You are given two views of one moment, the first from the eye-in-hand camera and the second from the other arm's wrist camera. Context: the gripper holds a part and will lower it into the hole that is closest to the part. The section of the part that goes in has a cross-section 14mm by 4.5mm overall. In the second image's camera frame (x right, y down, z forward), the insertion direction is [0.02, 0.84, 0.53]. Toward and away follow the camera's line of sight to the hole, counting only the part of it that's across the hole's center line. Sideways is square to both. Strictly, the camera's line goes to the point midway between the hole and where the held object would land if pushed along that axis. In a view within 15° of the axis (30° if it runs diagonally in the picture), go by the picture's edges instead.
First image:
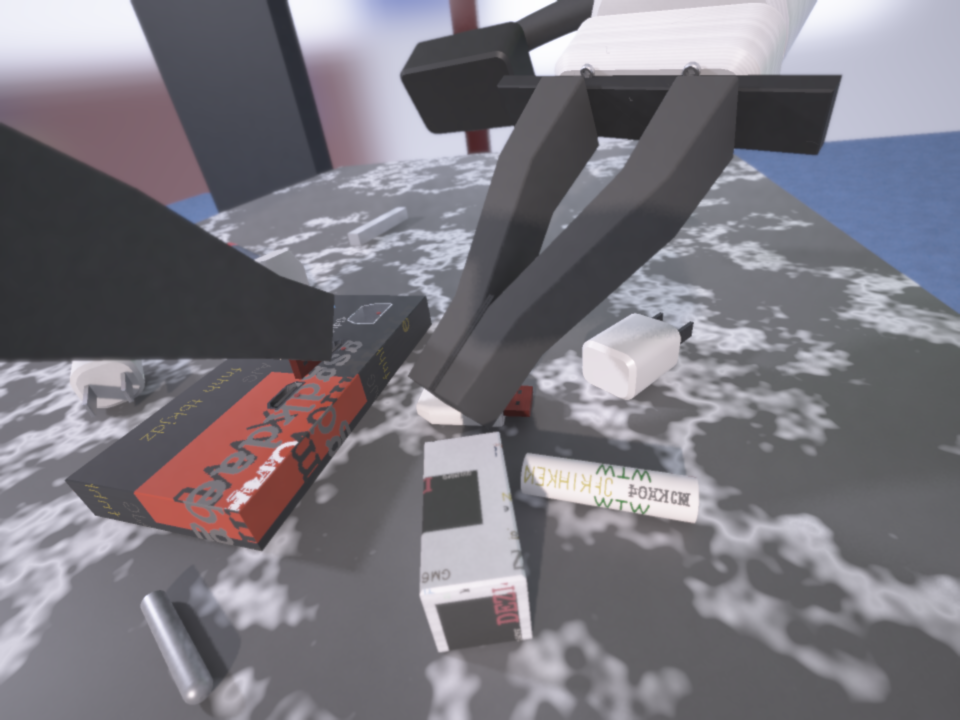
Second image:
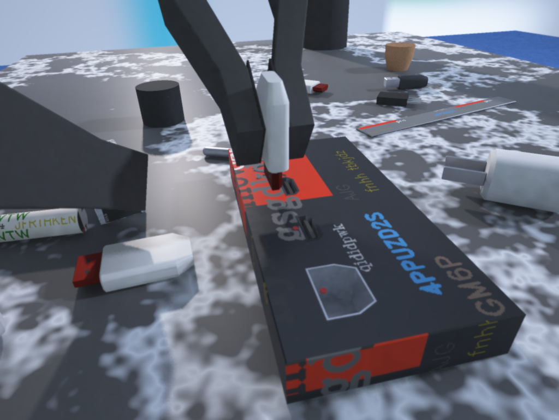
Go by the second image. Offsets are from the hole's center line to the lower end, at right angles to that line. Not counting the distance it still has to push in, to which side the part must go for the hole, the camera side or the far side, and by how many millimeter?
To the far side, 8.3 mm.

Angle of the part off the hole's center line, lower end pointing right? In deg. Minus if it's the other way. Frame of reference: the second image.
-1

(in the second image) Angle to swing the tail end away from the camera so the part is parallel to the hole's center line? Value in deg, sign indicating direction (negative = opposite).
3

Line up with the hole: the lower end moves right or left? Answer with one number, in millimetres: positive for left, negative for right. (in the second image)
-6.1
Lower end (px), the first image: (308, 368)
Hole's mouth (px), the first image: (284, 394)
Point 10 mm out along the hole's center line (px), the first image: (274, 370)
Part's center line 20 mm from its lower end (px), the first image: (291, 315)
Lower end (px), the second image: (273, 181)
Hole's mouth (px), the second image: (288, 185)
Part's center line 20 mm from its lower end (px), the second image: (272, 133)
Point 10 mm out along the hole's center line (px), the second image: (288, 163)
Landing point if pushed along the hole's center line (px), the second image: (274, 195)
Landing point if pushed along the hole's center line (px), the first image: (314, 384)
